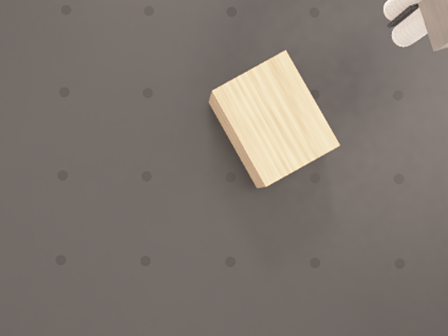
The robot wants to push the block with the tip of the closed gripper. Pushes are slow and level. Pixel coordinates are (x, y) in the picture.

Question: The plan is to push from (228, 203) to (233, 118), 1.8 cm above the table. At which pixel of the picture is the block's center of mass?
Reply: (270, 122)

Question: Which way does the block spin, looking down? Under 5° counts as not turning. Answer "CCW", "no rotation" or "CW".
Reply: CW
